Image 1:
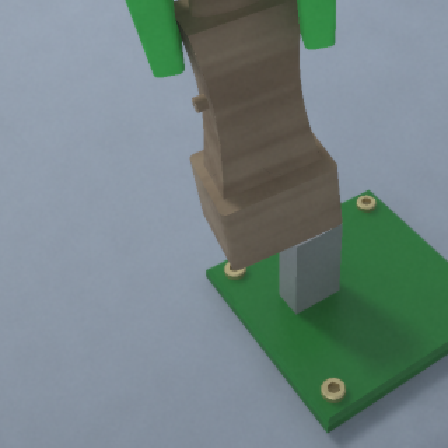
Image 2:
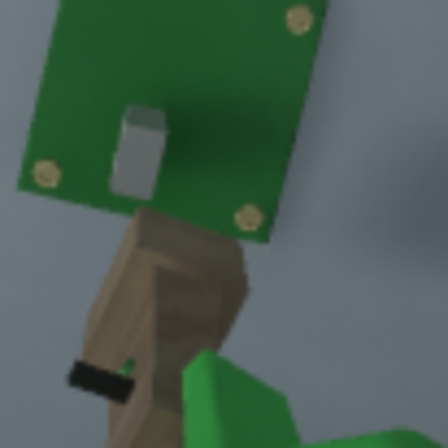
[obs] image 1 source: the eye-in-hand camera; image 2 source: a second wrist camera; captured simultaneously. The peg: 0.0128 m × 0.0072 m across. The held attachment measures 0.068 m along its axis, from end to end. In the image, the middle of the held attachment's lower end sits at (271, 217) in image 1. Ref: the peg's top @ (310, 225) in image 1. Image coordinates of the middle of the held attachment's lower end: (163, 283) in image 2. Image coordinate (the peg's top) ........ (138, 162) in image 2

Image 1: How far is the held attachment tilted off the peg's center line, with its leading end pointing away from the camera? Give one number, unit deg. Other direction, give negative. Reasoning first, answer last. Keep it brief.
Leading end at (271, 217)
50 mm back along its center line: (236, 14)
If it were straight, that would be at (268, 2)
The difference has a component of 10.1 px toward the camera
At about 3.05 px/mm, that's 10.1 / 3.05 = 3.3 mm
Its tail end leans asin(3.3 / 50) = 4° that way, so its leading end points away from the camera
Answer: 4
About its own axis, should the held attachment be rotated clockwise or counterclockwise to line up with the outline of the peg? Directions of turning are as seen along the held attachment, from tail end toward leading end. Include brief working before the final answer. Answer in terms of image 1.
Across its leading end, its midline runs from (217, 241) to (324, 195)
Matched to the peg, that would run from (221, 247) to (319, 189)
So it's rolled about 9° clockwise
Answer: Counterclockwise
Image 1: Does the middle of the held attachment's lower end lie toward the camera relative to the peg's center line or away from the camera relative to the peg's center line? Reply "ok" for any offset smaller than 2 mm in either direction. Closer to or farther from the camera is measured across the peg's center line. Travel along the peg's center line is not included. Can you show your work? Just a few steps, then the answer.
Image 1: leading end at (271, 217), peg at (310, 225)
Image 2: leading end at (163, 283), peg at (138, 162)
Let g be the gap along the axis, d the offset away from image 1's camera, and s the offset to the right in image 1
s ≈ -8.3 mm
In image 1 it looks 1.5 mm out along the axis: 0.71 g + 0.71 d + 0.02 s = 1.5
In image 2 it looks 20.2 mm out along the axis: 0.23 g - 0.71 d - 0.66 s = 20.2
Solving: g = 17.4 mm, d = -15.1 mm
Answer: Toward
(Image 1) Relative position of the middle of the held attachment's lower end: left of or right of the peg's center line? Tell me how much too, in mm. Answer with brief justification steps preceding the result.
Leading end at (271, 217), peg at (310, 225)
Gap along the axis ≈ 17.4 mm
Pushed straight on, it lands at (272, 276)
Its miss has a component of 37.7 px left
Scale that way ≈ 4.52 px/mm
Offset = 37.7 / 4.52 = 8.3 mm
Answer: Left, 8.3 mm
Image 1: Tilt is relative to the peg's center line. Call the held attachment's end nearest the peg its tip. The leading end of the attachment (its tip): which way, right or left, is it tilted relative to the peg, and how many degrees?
Right, 6°
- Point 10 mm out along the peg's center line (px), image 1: (311, 193)
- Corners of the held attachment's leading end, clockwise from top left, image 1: (201, 211), (304, 168), (344, 224), (234, 273)
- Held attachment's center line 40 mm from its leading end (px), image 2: (161, 421)
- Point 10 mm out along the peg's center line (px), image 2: (138, 176)
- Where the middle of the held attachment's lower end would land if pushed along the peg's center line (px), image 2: (161, 251)
